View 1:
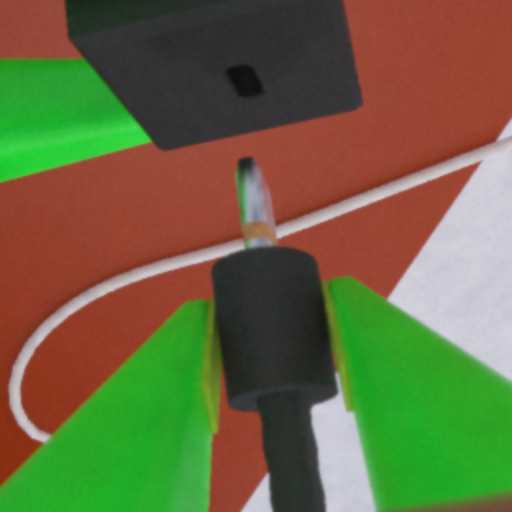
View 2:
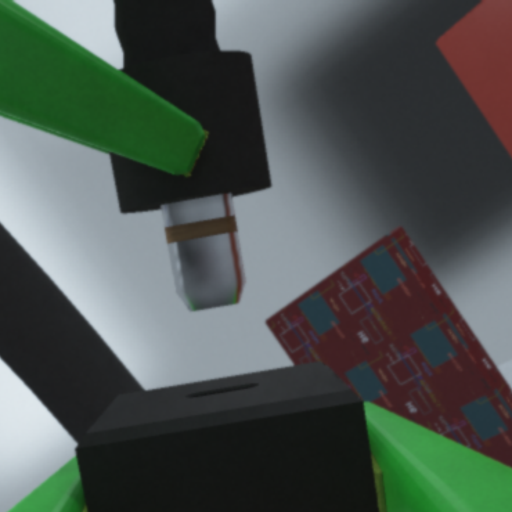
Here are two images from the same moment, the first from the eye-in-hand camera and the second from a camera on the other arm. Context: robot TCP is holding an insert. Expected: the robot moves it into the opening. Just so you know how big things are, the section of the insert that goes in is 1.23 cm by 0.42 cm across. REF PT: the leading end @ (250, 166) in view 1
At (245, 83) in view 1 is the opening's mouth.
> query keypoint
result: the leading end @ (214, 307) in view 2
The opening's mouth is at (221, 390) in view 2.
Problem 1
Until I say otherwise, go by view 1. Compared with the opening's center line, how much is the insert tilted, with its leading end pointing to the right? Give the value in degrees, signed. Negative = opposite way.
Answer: 0
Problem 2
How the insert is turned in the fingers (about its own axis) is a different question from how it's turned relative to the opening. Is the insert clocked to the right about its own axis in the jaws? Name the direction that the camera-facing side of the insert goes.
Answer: no
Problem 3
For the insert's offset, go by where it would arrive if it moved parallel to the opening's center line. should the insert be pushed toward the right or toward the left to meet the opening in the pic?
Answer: toward the right
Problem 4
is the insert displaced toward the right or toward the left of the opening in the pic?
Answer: toward the left
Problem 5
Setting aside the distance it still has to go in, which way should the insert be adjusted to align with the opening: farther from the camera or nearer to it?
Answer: Nearer
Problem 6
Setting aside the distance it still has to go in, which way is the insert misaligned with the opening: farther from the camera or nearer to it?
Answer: Farther
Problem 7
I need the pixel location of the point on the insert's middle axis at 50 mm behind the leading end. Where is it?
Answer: (293, 465)
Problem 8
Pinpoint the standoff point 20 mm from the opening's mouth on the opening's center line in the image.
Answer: (261, 190)
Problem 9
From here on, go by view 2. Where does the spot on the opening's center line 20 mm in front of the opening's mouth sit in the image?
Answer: (202, 278)
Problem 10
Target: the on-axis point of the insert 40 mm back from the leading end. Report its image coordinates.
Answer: (173, 68)
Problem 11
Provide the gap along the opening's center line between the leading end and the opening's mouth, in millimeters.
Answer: 14.8 mm
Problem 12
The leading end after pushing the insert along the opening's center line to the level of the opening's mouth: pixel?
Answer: (228, 390)
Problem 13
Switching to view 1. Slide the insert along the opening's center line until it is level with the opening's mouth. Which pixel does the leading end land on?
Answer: (238, 88)
